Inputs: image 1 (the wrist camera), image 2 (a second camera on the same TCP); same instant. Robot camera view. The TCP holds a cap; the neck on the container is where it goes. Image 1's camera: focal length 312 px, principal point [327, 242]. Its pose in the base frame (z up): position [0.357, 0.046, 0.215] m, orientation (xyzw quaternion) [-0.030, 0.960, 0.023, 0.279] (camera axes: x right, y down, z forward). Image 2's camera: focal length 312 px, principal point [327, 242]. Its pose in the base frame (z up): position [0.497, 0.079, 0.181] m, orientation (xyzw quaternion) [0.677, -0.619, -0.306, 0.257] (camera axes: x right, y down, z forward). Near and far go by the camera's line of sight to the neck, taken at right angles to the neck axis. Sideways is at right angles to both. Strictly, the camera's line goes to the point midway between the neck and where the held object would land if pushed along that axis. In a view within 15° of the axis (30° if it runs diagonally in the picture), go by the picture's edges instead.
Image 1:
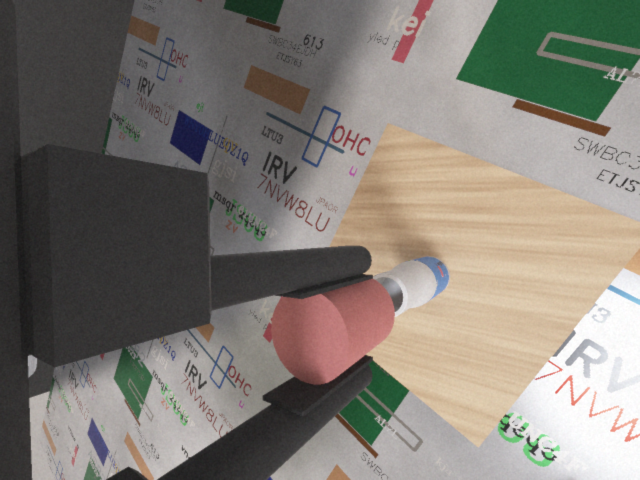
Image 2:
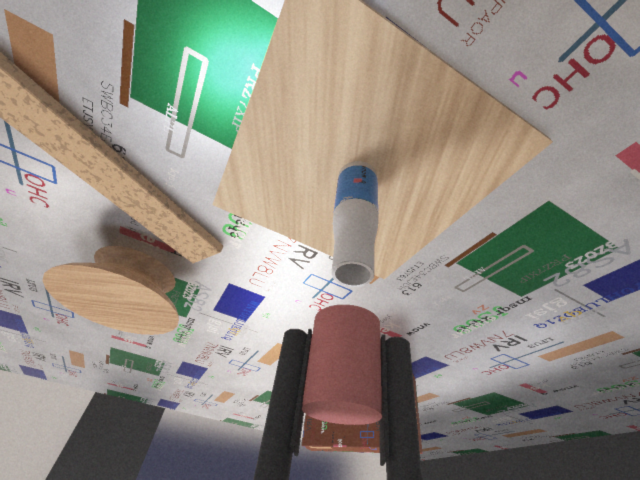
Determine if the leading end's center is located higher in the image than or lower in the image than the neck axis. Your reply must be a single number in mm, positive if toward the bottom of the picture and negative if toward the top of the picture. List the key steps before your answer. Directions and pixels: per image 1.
Leading end at [360, 310], neck at [385, 295]
Gap along the axis ≈ 20.3 mm
Pushed straight on, it lands at [385, 298]
Its miss has a component of 2.8 px toward the bottom of the picture
Scale that way ≈ 2.76 px/mm
Offset = 2.8 / 2.76 = 1.0 mm
Final answer: +1.0

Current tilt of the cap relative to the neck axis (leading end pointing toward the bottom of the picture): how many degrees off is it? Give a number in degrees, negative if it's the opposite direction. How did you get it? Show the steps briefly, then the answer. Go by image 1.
Leading end at [360, 310]
20 mm back along its center line: [327, 326]
If it were straight, that would be at [326, 326]
The difference has a component of 0.2 px toward the bottom of the picture
At about 3.92 px/mm, that's 0.2 / 3.92 = 0.1 mm
Its rear end leans asin(0.1 / 20) = 0° that way
Final answer: 0
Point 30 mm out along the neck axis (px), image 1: [345, 313]
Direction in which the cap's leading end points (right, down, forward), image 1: [0.53, -0.03, 0.85]
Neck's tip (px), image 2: [352, 275]
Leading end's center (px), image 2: [347, 321]
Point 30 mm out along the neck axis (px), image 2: [348, 348]
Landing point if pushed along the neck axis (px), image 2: [349, 274]
